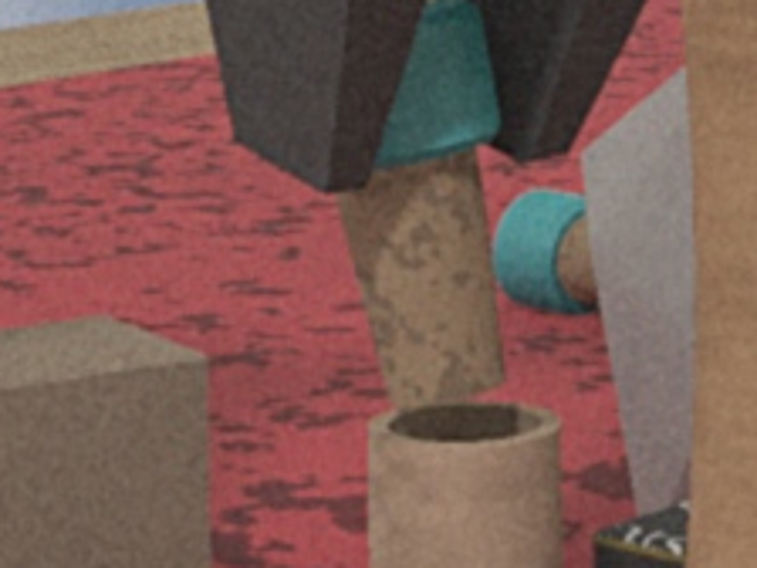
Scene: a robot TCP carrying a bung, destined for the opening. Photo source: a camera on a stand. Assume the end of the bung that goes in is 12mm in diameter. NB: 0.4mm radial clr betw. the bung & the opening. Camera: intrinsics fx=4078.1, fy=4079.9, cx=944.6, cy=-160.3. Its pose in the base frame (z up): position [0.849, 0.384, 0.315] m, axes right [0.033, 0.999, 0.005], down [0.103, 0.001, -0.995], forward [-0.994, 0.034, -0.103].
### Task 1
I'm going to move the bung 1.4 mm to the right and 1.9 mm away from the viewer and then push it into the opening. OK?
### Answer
Not yet. That move goes the wrong way. Tilt the bung's rear end 10° to the right and 3° toward the viewer, pivoting on its bottom. Shift the bung 1.4 mm to the right and 1.9 mm toward the viewer. Then slide it straight in.

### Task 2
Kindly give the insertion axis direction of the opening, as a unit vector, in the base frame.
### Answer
[0.00, 0.00, -1.00]

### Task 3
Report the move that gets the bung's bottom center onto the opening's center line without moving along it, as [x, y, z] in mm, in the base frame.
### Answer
[1.7, 1.5, 0.0]

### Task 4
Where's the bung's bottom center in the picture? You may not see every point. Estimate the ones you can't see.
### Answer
(448, 391)

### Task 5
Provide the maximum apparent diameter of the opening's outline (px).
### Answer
154 px

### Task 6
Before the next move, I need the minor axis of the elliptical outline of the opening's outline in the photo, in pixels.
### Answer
37 px

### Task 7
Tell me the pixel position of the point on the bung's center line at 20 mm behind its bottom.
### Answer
(403, 158)

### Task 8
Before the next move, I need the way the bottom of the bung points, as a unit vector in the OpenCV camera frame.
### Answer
[0.18, 0.98, 0.07]

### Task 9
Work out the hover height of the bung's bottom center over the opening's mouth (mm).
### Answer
2.3 mm

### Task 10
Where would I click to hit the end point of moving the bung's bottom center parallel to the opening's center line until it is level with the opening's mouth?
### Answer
(448, 418)

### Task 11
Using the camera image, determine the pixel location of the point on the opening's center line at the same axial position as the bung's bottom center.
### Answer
(464, 396)

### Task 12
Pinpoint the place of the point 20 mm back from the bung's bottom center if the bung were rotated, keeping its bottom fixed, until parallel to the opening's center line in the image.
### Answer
(446, 155)
